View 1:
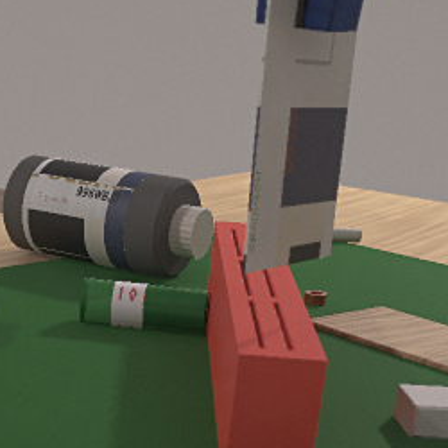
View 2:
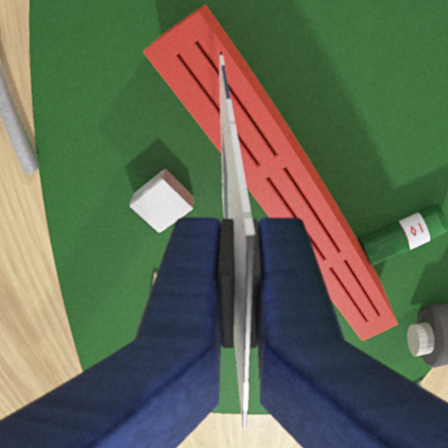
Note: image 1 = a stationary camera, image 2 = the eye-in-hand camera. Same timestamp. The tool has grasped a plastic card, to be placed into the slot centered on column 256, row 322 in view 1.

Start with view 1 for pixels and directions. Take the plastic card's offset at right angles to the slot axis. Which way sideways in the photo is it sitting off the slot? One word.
right

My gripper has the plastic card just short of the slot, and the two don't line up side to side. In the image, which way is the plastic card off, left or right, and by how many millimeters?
Right, 7.3 mm

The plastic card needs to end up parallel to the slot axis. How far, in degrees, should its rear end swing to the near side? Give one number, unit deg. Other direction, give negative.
3

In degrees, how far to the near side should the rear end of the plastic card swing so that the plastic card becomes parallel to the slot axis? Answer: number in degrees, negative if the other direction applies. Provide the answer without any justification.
3

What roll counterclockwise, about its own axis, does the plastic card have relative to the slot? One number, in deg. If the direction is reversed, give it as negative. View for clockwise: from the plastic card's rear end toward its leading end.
-33

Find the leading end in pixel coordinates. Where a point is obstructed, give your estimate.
(288, 264)

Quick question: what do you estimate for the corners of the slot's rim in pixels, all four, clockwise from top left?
(249, 301), (253, 301), (264, 346), (260, 346)

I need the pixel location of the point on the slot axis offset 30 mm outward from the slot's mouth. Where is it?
(269, 222)

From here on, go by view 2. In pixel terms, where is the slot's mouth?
(238, 101)

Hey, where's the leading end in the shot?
(222, 130)

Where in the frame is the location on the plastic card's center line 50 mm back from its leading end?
(231, 224)

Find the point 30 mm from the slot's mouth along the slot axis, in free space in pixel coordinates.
(240, 131)

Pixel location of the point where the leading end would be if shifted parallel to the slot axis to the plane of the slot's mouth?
(222, 112)

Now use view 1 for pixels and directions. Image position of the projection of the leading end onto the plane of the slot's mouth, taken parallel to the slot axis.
(280, 323)

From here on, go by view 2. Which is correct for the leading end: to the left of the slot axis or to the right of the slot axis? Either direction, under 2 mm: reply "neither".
left

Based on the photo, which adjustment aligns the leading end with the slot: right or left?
right
